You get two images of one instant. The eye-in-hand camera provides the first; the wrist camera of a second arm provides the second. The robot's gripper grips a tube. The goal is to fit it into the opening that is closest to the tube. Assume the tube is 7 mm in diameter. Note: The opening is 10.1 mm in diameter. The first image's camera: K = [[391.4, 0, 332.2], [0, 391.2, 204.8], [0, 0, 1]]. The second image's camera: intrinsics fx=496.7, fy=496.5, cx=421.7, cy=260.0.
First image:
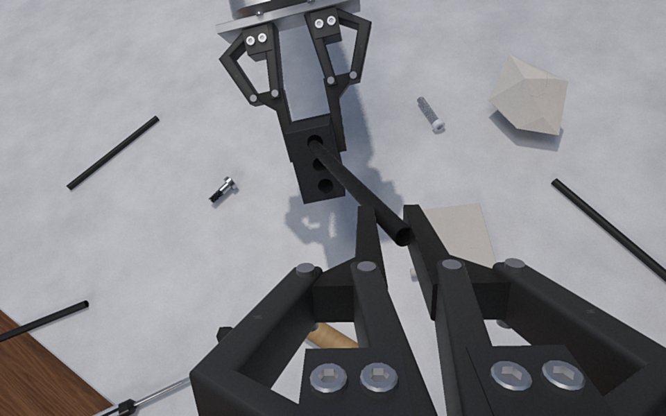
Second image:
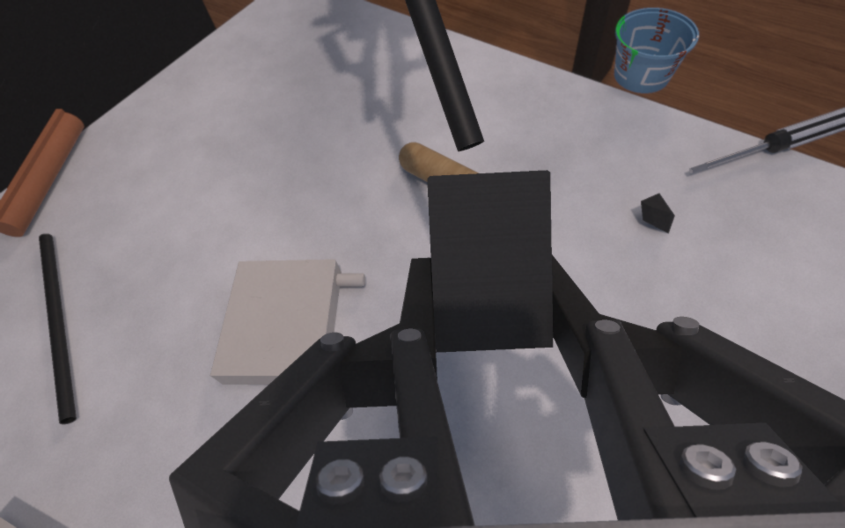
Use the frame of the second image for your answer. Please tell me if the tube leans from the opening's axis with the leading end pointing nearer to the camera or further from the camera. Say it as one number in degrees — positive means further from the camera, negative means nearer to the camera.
-2
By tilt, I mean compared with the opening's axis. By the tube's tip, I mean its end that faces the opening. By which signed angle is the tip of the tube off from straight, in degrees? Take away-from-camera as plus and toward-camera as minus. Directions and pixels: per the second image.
-2°
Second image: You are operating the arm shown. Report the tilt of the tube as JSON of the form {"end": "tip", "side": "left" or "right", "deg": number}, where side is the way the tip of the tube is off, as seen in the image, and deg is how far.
{"end": "tip", "side": "right", "deg": 17}
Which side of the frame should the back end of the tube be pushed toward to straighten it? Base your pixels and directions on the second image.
Right
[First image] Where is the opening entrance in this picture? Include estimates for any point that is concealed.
[315, 142]
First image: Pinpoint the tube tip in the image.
[314, 145]
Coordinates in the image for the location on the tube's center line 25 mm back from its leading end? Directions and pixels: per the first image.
[325, 156]
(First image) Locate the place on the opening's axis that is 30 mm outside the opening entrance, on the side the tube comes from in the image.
[311, 155]
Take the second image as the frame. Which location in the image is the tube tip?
[470, 146]
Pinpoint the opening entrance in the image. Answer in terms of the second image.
[472, 175]
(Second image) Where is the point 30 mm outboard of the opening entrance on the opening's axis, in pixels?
[467, 48]
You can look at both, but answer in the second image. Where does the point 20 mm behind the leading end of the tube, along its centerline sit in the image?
[443, 68]
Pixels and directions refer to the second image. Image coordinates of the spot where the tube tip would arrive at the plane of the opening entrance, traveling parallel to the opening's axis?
[472, 175]
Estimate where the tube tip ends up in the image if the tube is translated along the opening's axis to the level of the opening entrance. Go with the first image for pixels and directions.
[315, 143]
